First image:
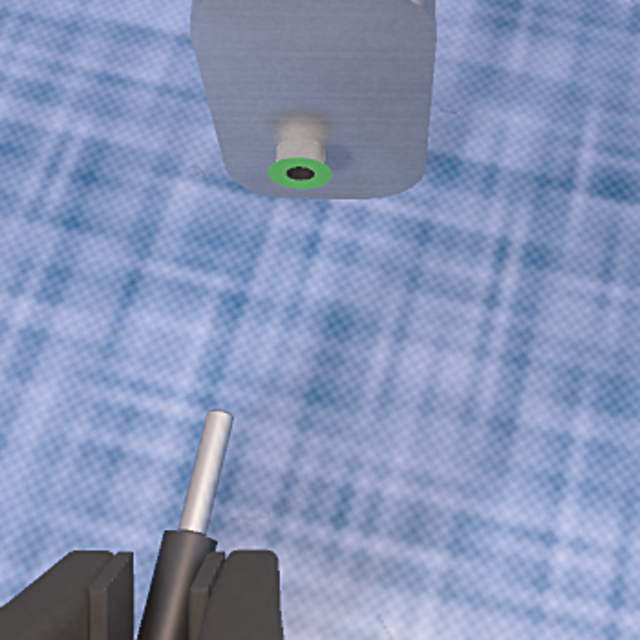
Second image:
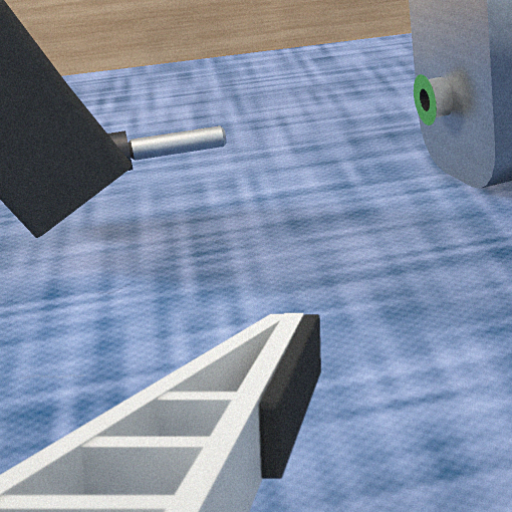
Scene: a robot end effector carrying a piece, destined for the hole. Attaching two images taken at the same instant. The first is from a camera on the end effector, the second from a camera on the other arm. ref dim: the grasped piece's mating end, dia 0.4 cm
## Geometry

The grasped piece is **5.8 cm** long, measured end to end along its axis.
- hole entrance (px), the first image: (300, 173)
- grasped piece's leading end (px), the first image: (221, 411)
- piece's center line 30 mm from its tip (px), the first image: (168, 627)
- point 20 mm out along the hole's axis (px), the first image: (295, 290)
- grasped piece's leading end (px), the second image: (225, 135)
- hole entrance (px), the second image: (424, 100)
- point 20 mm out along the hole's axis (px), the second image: (330, 118)
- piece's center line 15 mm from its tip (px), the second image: (145, 147)
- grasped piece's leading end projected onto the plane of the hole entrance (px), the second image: (403, 100)
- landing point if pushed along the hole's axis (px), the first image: (237, 179)

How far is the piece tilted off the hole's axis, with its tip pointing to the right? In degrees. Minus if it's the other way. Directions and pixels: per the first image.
+9

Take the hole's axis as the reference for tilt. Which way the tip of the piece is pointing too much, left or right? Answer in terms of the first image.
It points too much to the right.

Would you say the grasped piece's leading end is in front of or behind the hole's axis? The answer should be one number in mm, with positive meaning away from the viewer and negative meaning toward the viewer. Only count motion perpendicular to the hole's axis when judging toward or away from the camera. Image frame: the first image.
+3.2

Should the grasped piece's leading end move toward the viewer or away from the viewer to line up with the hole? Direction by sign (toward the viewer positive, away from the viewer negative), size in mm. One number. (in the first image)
+3.2

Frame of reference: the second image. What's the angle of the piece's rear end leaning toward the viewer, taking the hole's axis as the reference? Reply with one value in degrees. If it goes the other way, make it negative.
-9

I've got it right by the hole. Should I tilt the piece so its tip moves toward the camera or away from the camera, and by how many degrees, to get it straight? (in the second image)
Tip away from the camera, 9°
